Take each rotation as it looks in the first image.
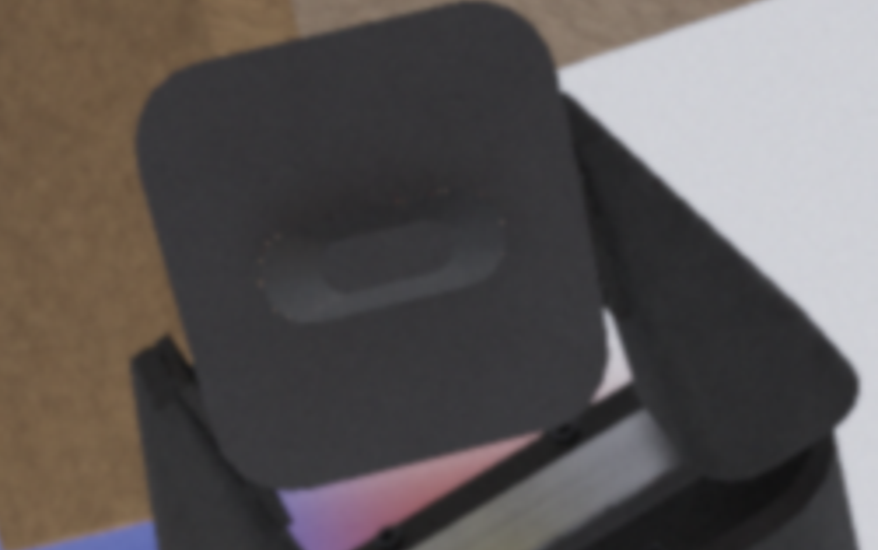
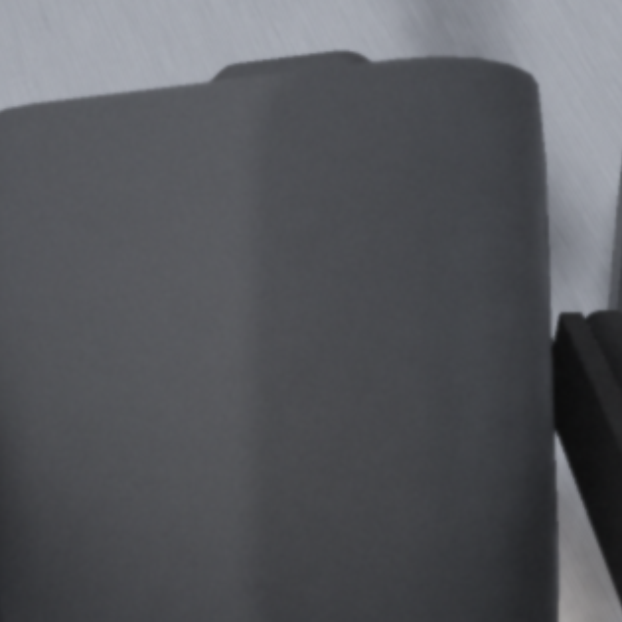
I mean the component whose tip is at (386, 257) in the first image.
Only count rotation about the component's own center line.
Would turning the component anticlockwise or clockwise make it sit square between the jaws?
anticlockwise

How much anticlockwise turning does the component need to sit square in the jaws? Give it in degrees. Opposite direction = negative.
17

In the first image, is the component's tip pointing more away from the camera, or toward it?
toward
